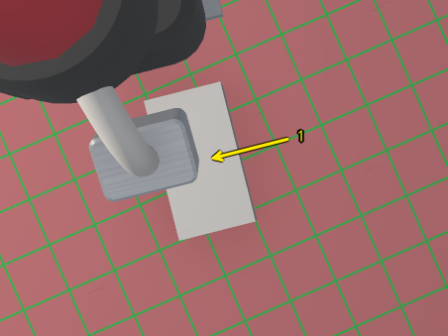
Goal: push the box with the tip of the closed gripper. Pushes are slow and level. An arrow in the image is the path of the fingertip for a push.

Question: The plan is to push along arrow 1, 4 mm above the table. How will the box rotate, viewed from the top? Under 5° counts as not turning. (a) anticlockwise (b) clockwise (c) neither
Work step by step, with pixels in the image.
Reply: The push goes from (287, 139) to (213, 158).
In the image, it goes mostly left.
The center of mass is at (201, 161).
The push's line passes through the center of mass.
Pushing left, through the center of mass, slides it with almost no turn.
Answer: c
